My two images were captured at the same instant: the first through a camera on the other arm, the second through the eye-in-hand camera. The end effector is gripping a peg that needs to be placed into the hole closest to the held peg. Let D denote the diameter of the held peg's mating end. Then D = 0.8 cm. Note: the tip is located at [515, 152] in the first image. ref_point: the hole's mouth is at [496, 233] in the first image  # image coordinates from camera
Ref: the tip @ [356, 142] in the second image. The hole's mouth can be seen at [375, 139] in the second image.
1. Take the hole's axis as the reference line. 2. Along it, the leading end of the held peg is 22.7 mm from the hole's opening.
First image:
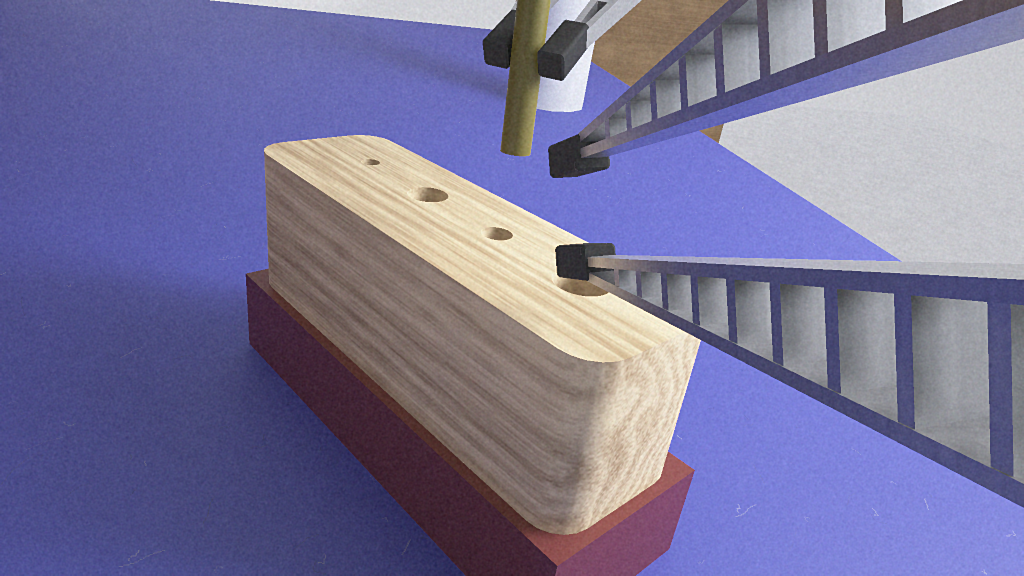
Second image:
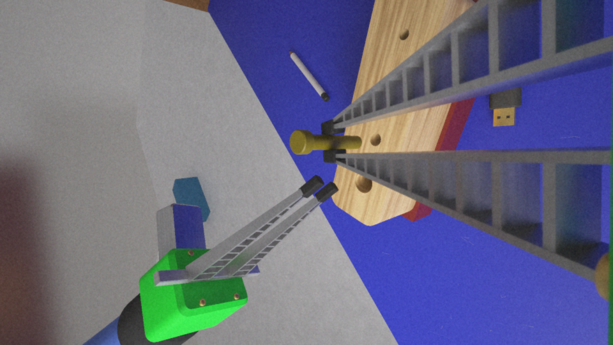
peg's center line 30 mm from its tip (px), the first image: [530, 30]
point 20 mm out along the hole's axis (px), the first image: [505, 163]
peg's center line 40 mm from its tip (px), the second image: [309, 142]
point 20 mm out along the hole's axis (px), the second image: [356, 140]
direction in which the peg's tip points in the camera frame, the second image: [0.72, -0.07, 0.69]
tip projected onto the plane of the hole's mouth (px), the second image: [378, 141]
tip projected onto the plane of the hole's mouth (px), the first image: [504, 232]

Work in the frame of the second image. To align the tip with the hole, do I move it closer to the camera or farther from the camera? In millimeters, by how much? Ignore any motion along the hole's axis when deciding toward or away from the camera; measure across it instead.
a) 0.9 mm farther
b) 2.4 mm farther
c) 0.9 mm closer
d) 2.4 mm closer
b

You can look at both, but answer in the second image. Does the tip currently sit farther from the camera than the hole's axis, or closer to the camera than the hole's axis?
closer

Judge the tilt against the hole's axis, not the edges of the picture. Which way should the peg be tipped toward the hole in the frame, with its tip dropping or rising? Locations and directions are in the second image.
rising

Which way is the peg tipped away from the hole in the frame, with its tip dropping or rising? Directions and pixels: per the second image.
dropping

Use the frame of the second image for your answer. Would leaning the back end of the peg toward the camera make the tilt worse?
Yes

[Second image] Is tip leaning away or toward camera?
away

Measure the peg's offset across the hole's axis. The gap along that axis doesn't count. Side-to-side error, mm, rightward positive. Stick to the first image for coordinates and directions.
2.1 mm

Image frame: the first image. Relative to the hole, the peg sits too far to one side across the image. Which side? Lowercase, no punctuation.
right

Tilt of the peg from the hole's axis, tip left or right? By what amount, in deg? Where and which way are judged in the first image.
right, 1°
